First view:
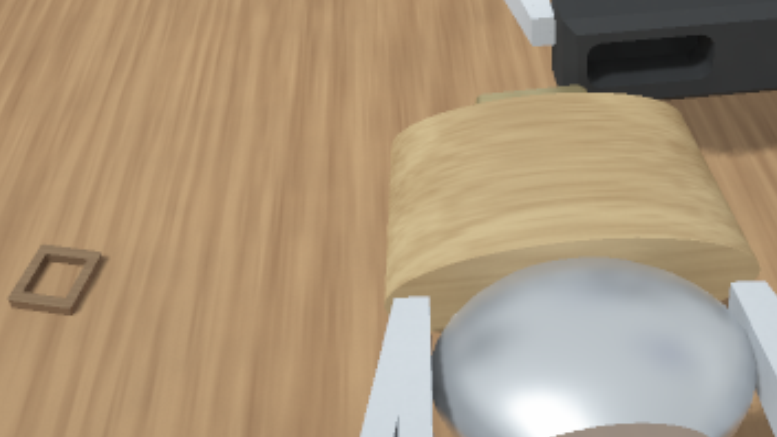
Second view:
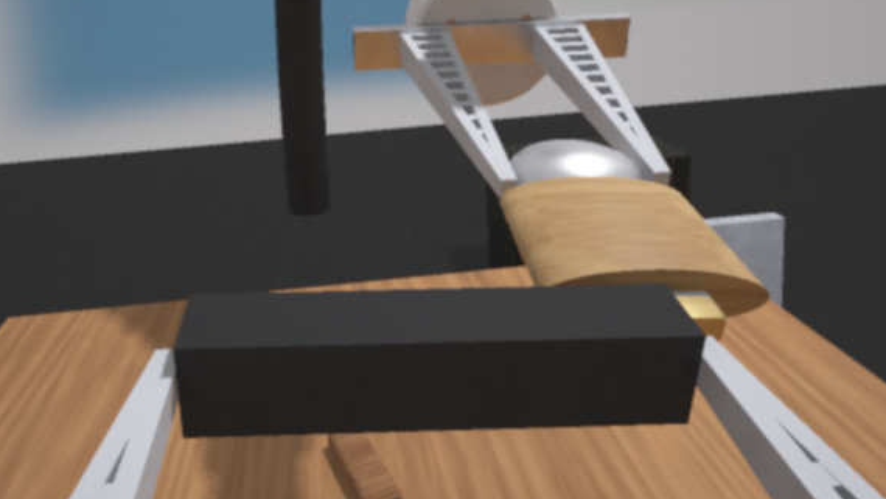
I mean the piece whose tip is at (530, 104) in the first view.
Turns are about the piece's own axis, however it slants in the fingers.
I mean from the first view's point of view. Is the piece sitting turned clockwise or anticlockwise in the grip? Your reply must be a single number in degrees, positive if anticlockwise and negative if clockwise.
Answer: +3.9
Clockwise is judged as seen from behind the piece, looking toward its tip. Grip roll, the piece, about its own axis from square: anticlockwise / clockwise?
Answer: Anticlockwise
